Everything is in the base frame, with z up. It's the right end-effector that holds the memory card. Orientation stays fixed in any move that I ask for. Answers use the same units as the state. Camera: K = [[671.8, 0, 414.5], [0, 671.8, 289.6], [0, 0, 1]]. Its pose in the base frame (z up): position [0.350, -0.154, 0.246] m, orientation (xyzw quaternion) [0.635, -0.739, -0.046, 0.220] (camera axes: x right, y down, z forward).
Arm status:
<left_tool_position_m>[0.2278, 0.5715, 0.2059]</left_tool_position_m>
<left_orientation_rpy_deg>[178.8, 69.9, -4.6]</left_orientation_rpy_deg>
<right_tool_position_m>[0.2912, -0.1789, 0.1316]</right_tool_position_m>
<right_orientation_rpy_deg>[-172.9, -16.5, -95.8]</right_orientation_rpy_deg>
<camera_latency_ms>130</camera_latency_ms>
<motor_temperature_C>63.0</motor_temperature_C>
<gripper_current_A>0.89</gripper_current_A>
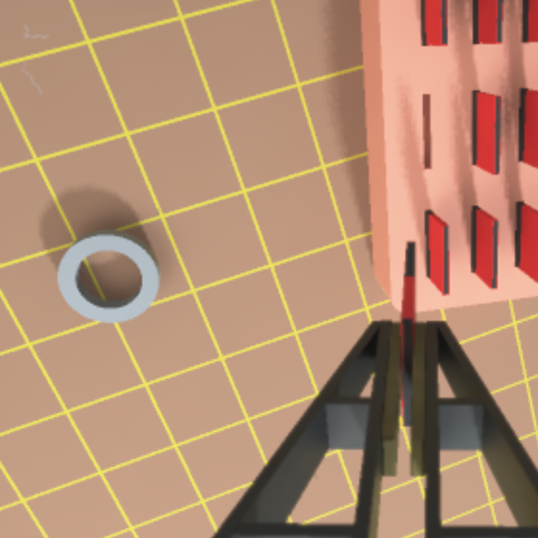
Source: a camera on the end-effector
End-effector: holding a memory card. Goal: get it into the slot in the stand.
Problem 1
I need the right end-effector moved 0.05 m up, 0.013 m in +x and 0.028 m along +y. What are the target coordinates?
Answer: [0.3042, -0.1509, 0.1816]
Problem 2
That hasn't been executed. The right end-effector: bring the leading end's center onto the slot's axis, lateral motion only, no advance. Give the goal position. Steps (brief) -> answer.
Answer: Now at [0.2912, -0.1789, 0.1316]
Move by [0.0194, -0.0299, 0.0000]
x: 0.2912 + 0.0194 = 0.3106
y: -0.1789 - 0.0299 = -0.2088
z: 0.1316 + 0.0000 = 0.1316
Final answer: [0.3106, -0.2088, 0.1316]
